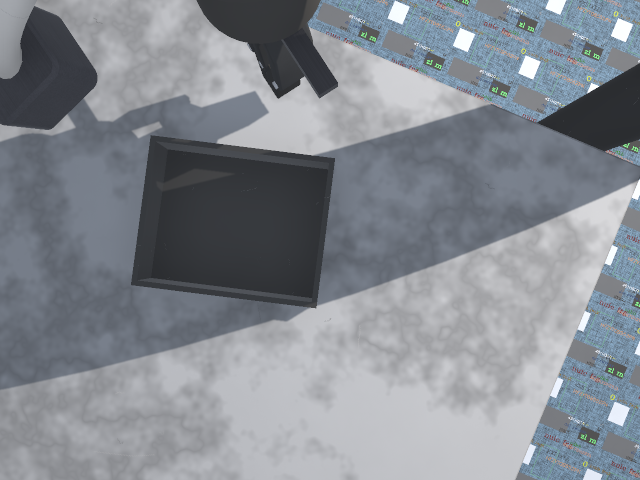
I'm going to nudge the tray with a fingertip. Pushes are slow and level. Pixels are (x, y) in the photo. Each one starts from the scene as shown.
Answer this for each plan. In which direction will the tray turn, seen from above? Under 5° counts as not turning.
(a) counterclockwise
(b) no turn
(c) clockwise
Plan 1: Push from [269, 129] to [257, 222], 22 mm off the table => c
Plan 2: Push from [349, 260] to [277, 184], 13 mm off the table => a
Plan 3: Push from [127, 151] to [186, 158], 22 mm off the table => c
